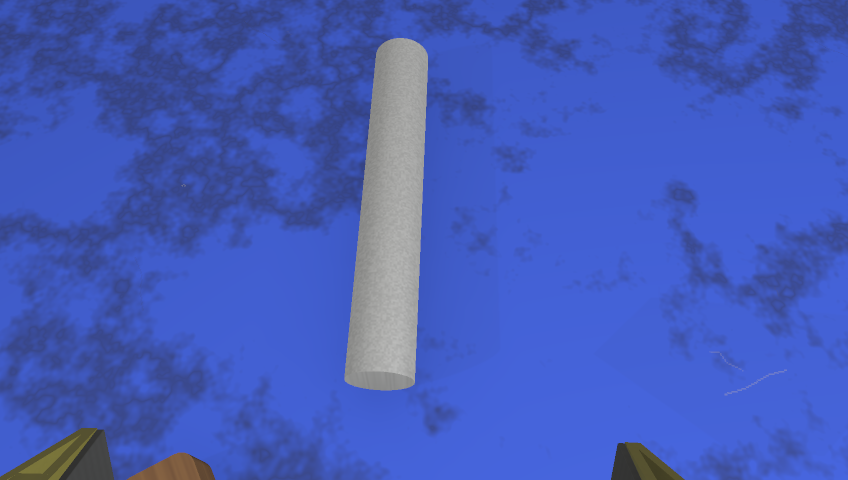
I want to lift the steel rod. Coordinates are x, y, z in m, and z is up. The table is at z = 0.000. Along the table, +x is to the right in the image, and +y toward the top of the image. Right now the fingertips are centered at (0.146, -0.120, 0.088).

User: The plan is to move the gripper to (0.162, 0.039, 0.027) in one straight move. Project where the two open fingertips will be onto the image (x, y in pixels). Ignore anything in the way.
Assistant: (301, 94) and (550, 103)

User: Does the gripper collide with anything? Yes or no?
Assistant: No

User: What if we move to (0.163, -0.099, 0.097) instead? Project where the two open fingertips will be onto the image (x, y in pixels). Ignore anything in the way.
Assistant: (196, 356) and (686, 370)

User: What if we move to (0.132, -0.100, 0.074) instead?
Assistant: (97, 386) and (527, 397)
